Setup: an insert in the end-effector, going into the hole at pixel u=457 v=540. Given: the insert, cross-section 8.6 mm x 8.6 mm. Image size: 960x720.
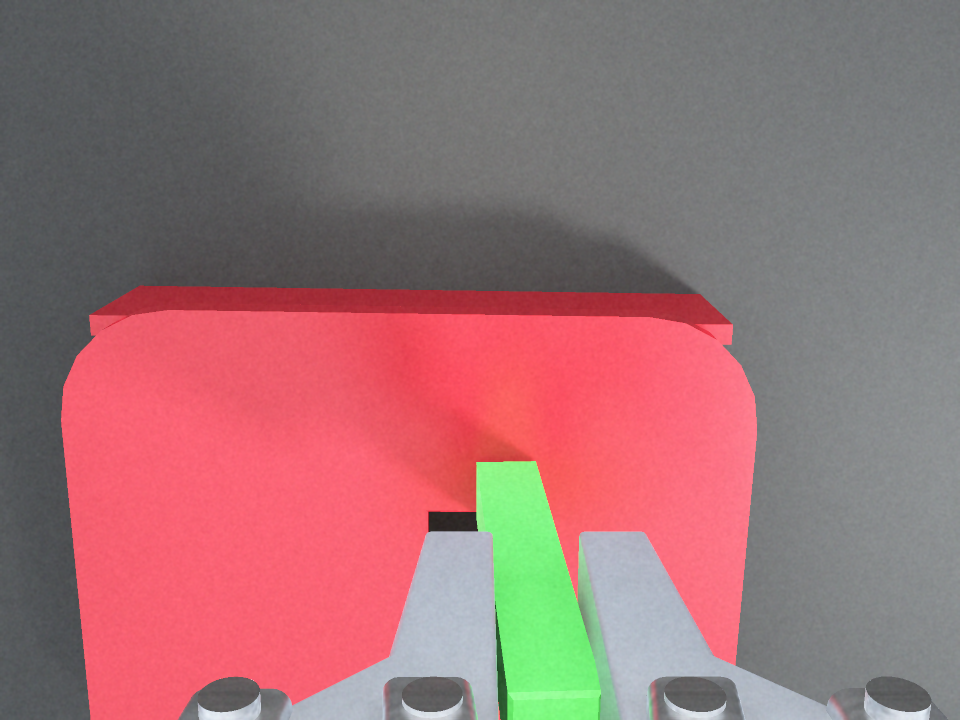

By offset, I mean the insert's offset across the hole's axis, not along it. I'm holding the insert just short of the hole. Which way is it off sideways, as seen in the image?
Right.

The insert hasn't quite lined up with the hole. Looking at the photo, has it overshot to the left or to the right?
It has overshot to the right.

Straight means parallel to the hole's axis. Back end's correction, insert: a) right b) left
b

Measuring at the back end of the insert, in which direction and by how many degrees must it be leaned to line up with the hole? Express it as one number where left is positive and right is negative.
+2.9°

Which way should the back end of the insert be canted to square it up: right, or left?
It should be canted left.

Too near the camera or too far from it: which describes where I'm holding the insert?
Too near the camera.
